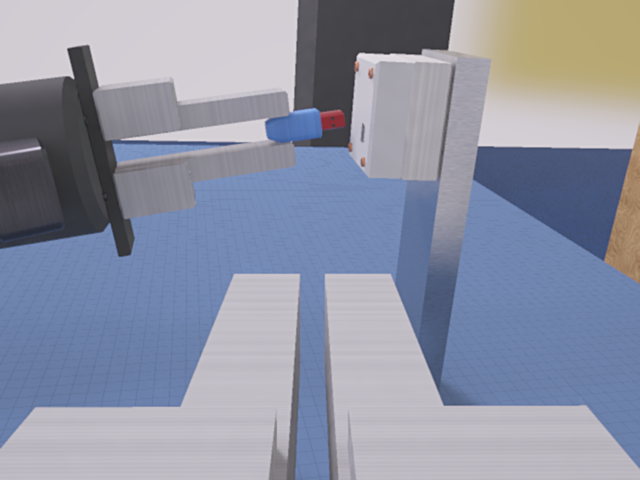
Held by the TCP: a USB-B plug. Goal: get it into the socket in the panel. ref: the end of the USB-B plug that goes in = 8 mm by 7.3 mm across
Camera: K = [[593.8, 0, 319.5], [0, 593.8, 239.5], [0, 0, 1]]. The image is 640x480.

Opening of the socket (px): x=363, y=133
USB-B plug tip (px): x=342, y=119
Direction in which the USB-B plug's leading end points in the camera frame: [0.97, -0.17, 0.16]
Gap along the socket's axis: 3.4 mm
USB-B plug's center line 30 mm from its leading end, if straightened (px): x=281, y=116
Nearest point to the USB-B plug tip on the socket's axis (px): x=355, y=133
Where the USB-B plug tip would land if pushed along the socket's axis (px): x=349, y=119
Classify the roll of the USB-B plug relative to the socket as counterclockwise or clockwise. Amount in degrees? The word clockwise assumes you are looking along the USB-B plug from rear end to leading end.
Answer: Hard to tell from this view: somewhere between 19° clockwise and 9° counterclockwise. I'd look again from closer, or from another side.
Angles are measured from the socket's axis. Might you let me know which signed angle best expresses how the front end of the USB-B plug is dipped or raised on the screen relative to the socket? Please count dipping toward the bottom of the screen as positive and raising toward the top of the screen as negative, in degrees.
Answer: -10°
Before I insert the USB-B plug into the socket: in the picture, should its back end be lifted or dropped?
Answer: Lifted
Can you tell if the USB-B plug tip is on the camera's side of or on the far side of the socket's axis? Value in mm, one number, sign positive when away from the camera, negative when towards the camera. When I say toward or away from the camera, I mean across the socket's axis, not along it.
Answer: 30.4
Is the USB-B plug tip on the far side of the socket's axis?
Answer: Yes
